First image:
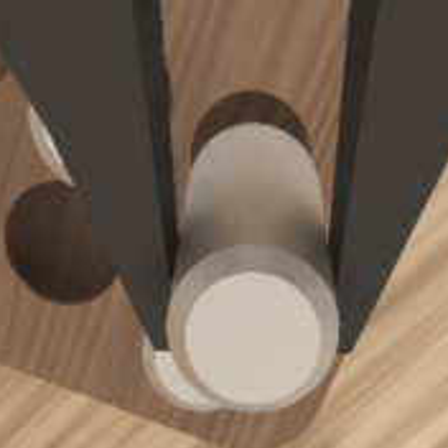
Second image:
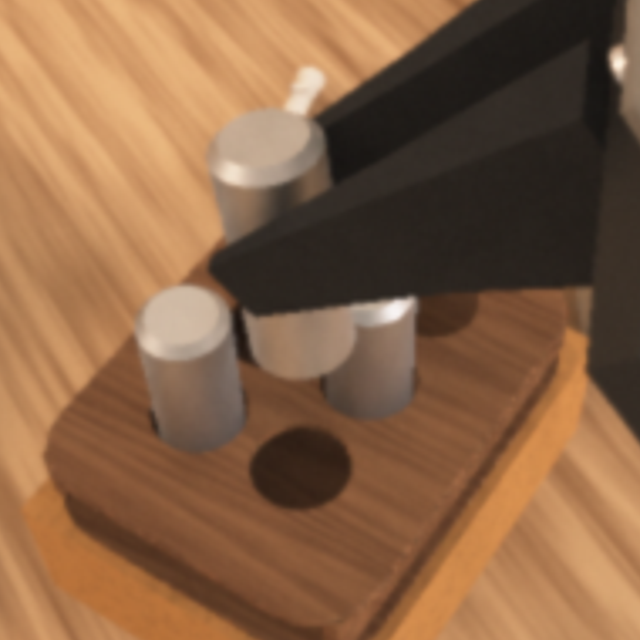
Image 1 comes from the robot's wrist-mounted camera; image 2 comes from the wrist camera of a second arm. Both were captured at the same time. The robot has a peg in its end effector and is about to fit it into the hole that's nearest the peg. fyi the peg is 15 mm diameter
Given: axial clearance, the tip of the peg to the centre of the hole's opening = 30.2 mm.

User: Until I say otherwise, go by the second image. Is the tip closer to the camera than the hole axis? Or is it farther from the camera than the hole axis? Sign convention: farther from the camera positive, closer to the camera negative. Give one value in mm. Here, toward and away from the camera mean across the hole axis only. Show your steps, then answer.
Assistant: Tip at x=304, y=347, hole at x=300, y=465
Gap along the axis ≈ 30.2 mm
Pushed straight in, it lands at x=313, y=460
Its miss has a component of 3.8 px farther from the camera
Scale that way ≈ 5.14 px/mm
Offset = 3.8 / 5.14 = 0.7 mm
Answer: 0.7

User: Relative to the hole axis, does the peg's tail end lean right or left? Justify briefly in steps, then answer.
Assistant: Tip at x=304, y=347
30 mm back along its center line: x=274, y=192
If it were straight, that would be at x=293, y=203
The difference has a component of 18.8 px left
At about 7.83 px/mm, that's 18.8 / 7.83 = 2.4 mm
Its tail end leans asin(2.4 / 30) = 5° that way, so its tip points right
Answer: Left

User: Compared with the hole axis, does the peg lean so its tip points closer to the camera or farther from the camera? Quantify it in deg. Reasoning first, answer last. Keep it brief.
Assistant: If it were straight, the peg would be seen about 38° from end-on
It's seen about 43° from end-on
Its tail end leans 43 - 38 = 5° farther from the camera, so its tip points closer to the camera
Answer: Closer, 5°
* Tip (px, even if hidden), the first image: x=254, y=192
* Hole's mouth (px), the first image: x=251, y=160
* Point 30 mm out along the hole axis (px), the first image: x=265, y=210
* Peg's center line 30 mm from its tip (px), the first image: x=253, y=297
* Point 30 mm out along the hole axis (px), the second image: x=290, y=353
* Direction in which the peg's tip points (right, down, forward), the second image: [0.10, 0.60, 0.80]
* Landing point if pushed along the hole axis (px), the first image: x=242, y=144
